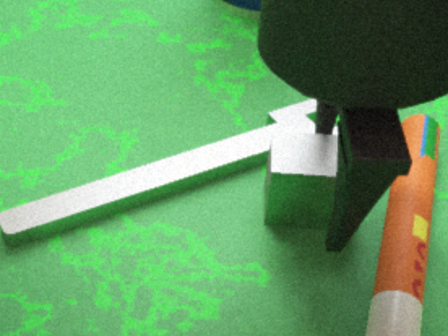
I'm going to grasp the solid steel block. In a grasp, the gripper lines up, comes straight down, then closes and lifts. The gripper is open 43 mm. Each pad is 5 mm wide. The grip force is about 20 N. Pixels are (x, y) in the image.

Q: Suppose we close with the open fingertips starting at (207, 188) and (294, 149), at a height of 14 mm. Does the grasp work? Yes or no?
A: No
